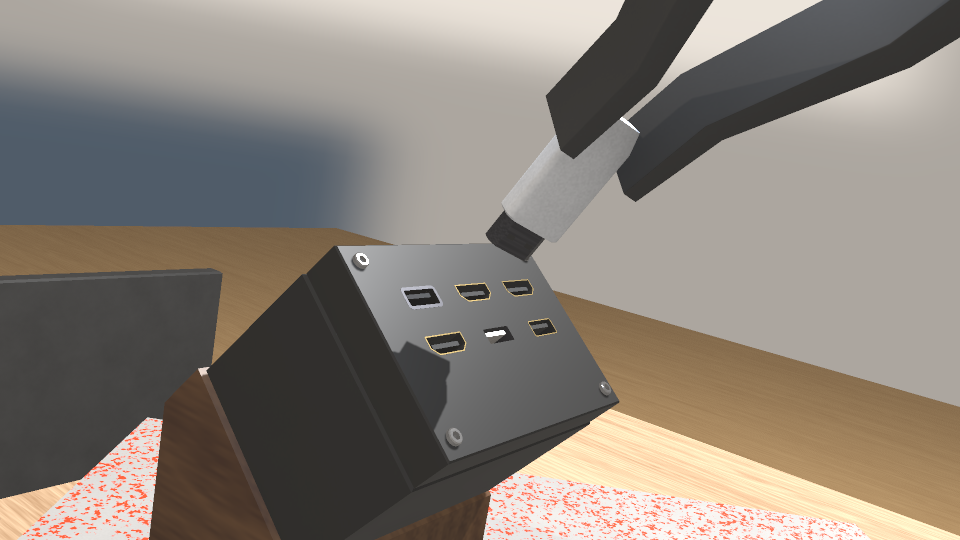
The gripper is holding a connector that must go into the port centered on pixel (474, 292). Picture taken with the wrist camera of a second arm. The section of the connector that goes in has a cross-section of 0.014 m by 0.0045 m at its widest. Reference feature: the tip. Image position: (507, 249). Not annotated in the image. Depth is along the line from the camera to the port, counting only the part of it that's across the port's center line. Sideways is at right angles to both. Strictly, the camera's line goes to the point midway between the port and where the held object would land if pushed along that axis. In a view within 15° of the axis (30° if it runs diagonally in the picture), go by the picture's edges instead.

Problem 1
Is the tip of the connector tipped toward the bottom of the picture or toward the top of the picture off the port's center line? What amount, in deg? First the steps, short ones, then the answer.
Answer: Tip at (507, 249)
30 mm back along its center line: (579, 161)
If it were straight, that would be at (589, 179)
The difference has a component of 20.6 px toward the top of the picture
At about 3.99 px/mm, that's 20.6 / 3.99 = 5.2 mm
Its back end leans asin(5.2 / 30) = 10° that way, so its tip points toward the bottom of the picture
=> 10 deg down

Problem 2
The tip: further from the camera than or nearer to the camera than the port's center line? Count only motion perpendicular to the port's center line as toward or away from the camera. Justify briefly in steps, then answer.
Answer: Tip at (507, 249), port at (474, 292)
Gap along the axis ≈ 23.6 mm
Pushed straight in, it lands at (449, 298)
Its miss has a component of 23.1 px nearer to the camera
Scale that way ≈ 1.84 px/mm
Offset = 23.1 / 1.84 = 12.6 mm
=> Nearer

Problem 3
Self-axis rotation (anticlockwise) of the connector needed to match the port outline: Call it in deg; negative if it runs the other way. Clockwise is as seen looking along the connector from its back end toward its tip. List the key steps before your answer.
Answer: Across its tip, its midline runs from (487, 238) to (526, 259)
Matched to the port, that would run from (494, 247) to (519, 251)
So it's rolled about 31° clockwise
=> 31

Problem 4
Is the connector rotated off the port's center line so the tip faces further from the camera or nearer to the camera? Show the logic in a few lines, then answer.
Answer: If it were straight, the connector would be seen about 63° from end-on
It's seen about 74° from end-on
Its back end leans 74 - 63 = 11° further from the camera, so its tip points nearer to the camera
=> Nearer

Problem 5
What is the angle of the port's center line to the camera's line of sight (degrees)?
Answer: 59

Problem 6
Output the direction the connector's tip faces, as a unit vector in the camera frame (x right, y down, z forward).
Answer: [-0.60, 0.73, 0.32]
